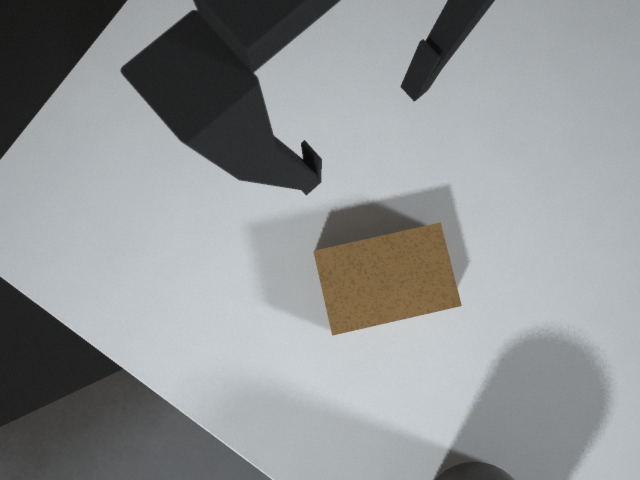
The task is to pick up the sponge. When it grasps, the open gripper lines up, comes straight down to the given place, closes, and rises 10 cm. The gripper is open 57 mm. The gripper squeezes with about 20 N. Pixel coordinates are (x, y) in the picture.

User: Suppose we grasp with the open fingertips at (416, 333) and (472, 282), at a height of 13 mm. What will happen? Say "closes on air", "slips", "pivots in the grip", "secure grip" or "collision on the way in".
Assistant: slips
